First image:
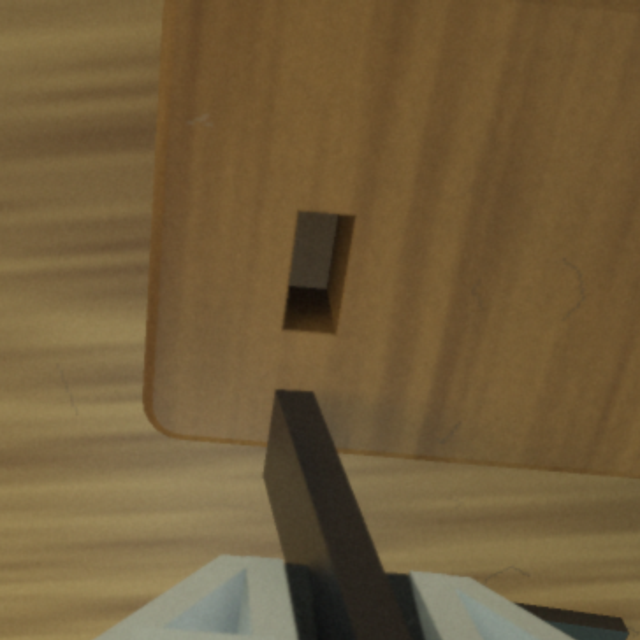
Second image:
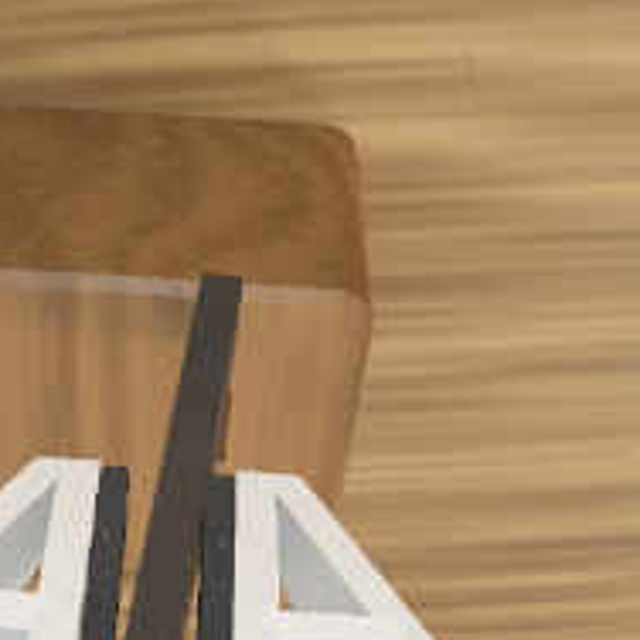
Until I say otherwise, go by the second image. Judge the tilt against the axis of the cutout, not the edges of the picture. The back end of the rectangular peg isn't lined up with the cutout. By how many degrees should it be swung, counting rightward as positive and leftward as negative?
+6°

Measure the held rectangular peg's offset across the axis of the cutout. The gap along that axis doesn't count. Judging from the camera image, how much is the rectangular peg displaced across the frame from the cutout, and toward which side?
1.0 mm toward the right

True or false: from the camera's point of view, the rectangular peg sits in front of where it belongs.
True

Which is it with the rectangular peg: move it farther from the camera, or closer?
Move it farther from the camera, 12.8 mm.
